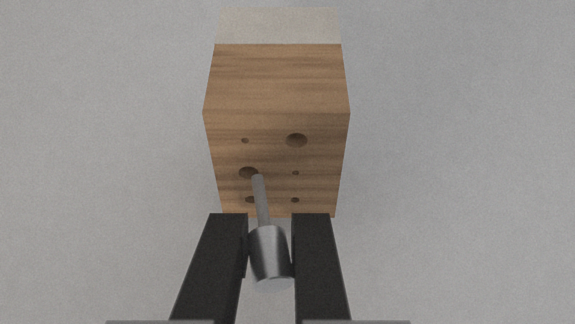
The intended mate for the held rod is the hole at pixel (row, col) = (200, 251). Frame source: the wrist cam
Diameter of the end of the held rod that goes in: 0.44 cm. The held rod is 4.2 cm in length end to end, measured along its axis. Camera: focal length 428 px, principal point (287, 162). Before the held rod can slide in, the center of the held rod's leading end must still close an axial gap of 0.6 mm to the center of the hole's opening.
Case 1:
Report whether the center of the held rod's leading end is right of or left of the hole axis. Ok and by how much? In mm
Right, 1.5 mm
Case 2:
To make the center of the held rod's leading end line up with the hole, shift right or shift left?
Left
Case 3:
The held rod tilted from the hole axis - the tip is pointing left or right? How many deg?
Left, 10°
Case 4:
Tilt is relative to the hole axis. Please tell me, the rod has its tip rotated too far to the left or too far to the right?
Too far to the left.
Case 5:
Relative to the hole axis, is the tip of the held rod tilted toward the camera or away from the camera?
Toward
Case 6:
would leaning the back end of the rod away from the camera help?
no
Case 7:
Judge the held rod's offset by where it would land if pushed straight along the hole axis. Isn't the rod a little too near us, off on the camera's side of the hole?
Yes
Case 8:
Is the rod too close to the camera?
Yes.
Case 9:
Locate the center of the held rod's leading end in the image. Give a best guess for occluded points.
(257, 177)
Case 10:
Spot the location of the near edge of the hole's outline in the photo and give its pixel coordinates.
(251, 196)
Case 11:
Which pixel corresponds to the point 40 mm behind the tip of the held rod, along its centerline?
(273, 280)
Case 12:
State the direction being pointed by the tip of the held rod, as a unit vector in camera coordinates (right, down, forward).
[-0.17, -0.80, 0.58]
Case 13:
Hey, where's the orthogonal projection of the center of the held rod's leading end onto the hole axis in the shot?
(251, 201)
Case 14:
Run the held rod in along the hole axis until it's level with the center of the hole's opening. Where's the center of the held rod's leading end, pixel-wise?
(257, 176)
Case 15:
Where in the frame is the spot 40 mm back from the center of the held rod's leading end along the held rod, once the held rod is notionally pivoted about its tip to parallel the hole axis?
(251, 278)
